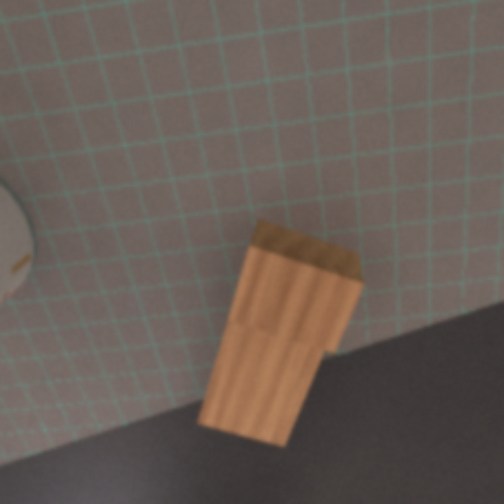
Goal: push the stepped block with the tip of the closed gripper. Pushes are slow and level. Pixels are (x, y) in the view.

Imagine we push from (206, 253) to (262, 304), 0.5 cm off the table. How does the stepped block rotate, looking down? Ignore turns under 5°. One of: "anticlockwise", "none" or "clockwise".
none
